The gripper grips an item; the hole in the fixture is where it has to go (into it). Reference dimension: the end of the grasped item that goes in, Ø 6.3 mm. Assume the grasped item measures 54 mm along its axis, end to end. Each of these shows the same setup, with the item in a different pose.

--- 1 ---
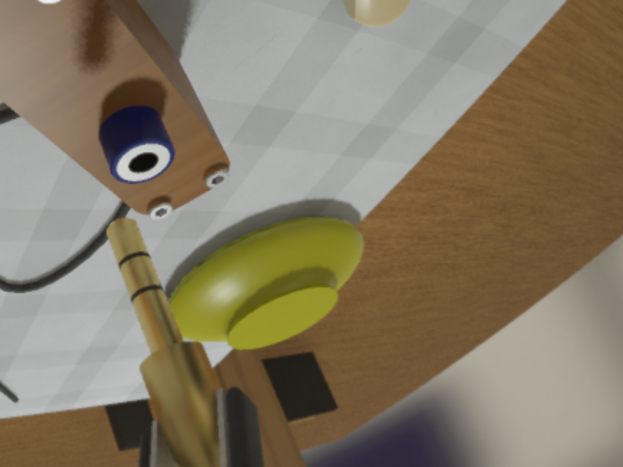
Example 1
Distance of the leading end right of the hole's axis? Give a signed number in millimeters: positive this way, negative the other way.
-8.9
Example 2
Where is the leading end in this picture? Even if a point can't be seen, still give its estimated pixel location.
(120,224)

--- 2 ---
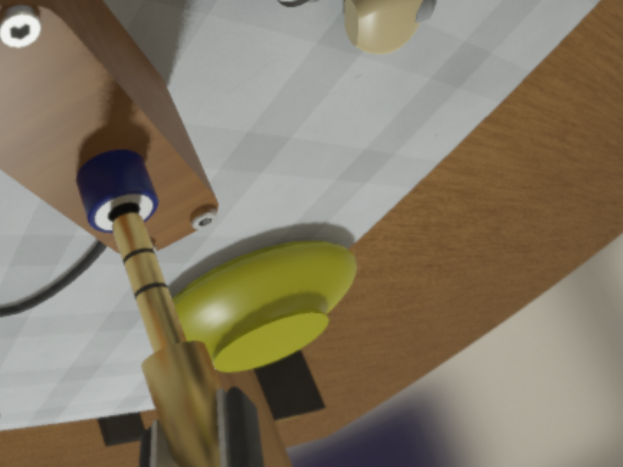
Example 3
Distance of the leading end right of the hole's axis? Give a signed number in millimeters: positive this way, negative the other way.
-0.1
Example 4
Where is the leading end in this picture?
(125,219)

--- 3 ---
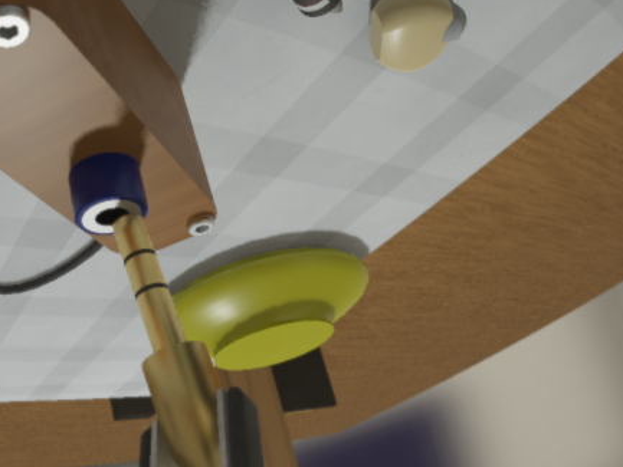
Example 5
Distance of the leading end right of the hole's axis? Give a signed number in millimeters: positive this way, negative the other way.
2.7
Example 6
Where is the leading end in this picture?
(126,220)

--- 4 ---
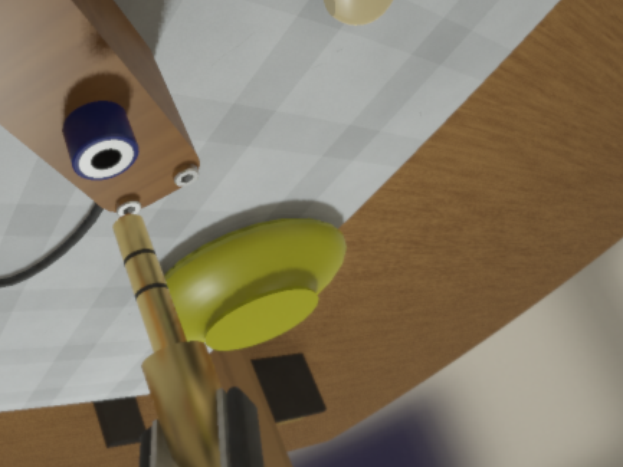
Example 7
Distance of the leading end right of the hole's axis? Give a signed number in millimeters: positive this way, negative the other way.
0.0
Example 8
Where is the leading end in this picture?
(126,220)

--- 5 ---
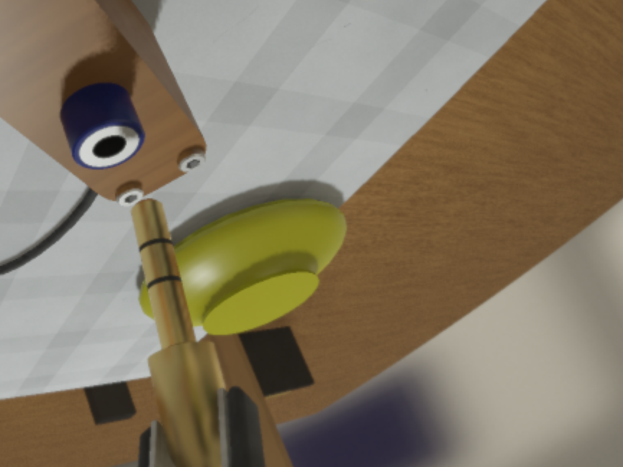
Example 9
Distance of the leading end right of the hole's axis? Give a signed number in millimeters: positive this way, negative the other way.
2.6
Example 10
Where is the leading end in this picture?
(145,204)

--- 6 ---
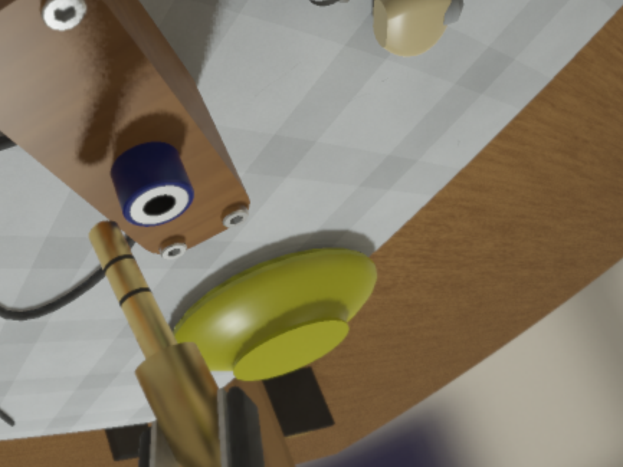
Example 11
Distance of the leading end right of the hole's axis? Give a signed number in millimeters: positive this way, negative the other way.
-12.1
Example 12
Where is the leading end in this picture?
(101,227)

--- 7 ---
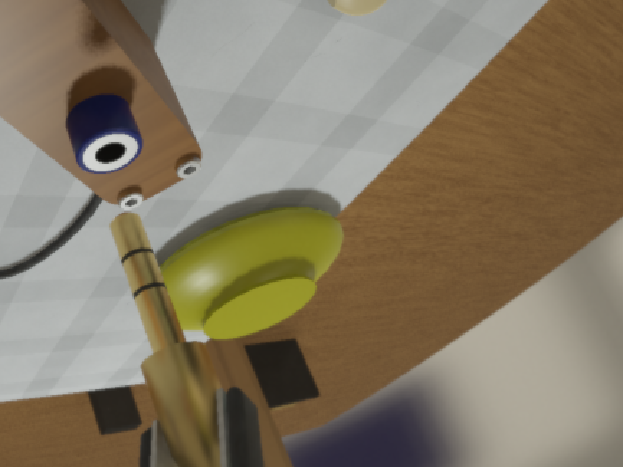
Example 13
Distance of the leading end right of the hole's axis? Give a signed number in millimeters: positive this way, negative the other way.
-1.9
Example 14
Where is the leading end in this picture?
(123,218)

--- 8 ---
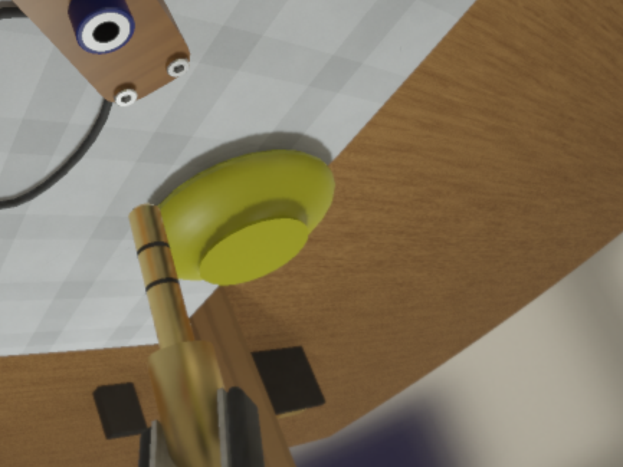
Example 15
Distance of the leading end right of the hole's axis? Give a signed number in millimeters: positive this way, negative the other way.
-5.8
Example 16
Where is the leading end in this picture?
(143,209)
